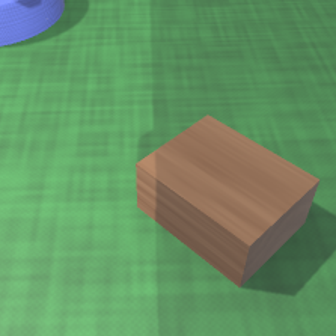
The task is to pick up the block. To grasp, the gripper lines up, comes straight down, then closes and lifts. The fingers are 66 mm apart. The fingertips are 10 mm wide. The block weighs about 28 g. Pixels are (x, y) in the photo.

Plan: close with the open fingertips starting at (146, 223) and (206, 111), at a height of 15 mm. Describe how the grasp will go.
It's held firmly, and lifts cleanly.
